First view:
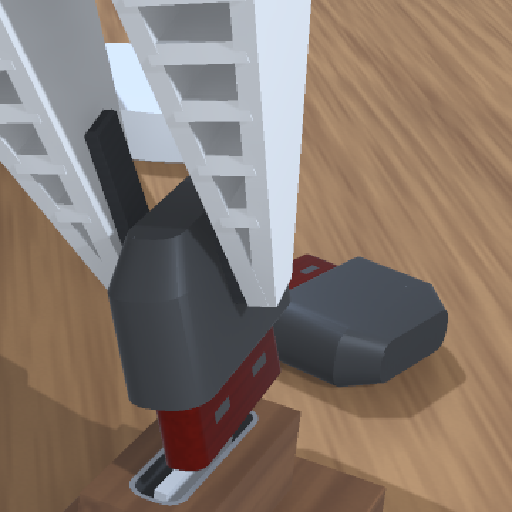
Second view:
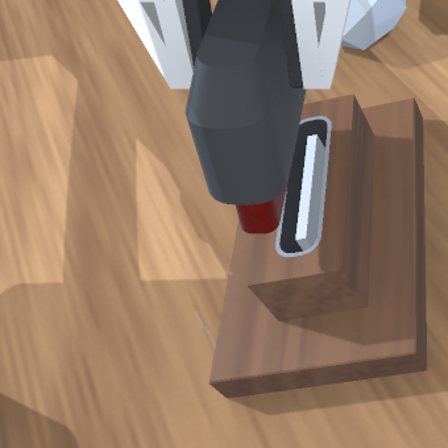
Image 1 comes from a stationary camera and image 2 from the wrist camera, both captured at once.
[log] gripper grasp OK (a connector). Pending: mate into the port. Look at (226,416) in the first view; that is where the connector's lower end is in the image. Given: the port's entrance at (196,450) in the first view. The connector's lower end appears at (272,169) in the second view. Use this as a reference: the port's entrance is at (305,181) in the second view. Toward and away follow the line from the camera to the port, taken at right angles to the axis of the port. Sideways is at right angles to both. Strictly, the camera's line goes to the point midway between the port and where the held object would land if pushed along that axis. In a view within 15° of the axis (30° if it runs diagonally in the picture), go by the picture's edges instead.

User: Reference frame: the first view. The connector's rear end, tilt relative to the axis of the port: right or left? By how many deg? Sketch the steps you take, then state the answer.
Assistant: Lower end at (226,416)
30 mm back along its center line: (188,214)
If it were straight, that would be at (250,214)
The difference has a component of 61.9 px left
At about 7.53 px/mm, that's 61.9 / 7.53 = 8.2 mm
Its rear end leans asin(8.2 / 30) = 16° that way, so its lower end points right
Answer: left, 16°

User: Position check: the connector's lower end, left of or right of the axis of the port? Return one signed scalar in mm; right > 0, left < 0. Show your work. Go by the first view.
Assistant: Lower end at (226,416), port at (196,450)
Gap along the axis ≈ 6.0 mm
Pushed straight in, it lands at (221,454)
Its miss has a component of 25.6 px right
Scale that way ≈ 7.27 px/mm
Offset = 25.6 / 7.27 = 3.5 mm
Answer: 3.5

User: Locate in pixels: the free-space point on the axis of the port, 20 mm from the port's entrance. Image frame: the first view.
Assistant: (211,319)

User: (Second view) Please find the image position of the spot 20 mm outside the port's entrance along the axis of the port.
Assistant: (257,107)

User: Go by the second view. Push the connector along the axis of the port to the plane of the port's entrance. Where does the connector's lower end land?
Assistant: (286,189)
